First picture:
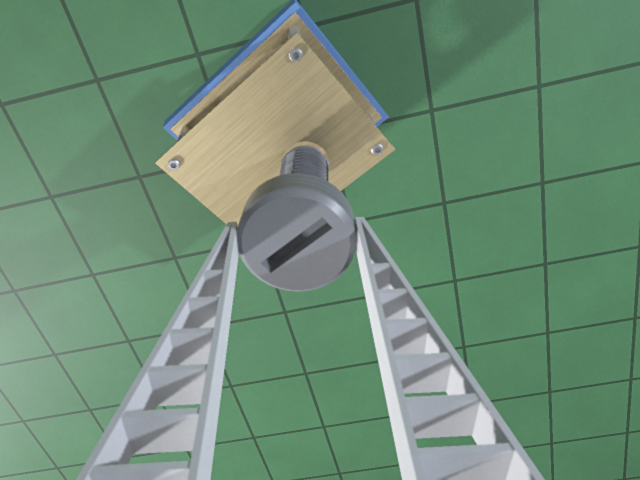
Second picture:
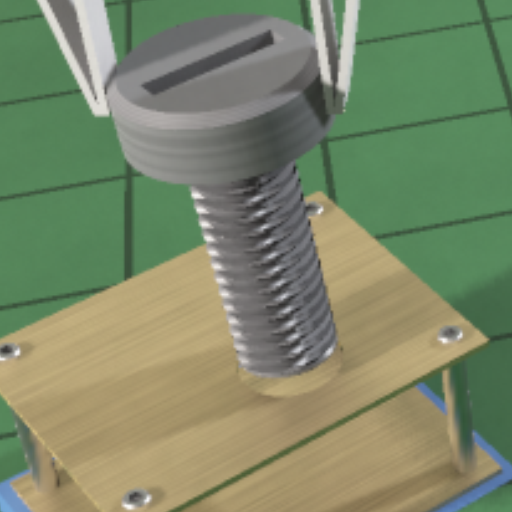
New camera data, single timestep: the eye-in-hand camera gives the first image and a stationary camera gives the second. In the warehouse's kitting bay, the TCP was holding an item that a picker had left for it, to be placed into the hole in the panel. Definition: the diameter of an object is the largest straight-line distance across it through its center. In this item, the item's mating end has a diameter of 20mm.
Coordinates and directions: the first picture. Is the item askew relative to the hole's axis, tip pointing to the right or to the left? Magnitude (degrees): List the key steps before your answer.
Tip at (305, 166)
50 mm back along its center line: (298, 223)
If it were straight, that would be at (310, 232)
The difference has a component of 10.9 px to the left
At about 2.94 px/mm, that's 10.9 / 2.94 = 3.7 mm
Its back end leans asin(3.7 / 50) = 4° that way, so its tip points to the right
Final answer: 4 deg right
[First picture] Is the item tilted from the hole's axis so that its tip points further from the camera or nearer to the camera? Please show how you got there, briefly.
If it were straight, the item would be seen about 26° from end-on
It's seen about 22° from end-on
Its back end leans 26 - 22 = 4° nearer to the camera, so its tip points further from the camera
Final answer: Further
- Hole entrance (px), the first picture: (304, 163)
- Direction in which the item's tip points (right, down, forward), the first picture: [0.02, -0.50, 0.86]
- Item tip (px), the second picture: (288, 349)
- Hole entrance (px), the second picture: (290, 360)
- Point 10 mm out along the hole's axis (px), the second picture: (283, 322)
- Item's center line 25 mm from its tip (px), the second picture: (261, 245)
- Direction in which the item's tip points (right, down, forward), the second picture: [0.06, 0.81, 0.59]
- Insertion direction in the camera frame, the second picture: [-0.02, 0.76, 0.64]
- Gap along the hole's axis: 2.9 mm
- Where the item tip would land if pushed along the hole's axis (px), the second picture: (290, 359)
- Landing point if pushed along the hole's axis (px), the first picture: (304, 163)
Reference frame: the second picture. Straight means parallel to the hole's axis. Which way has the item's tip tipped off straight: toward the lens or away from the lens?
Toward the lens, by 5°.
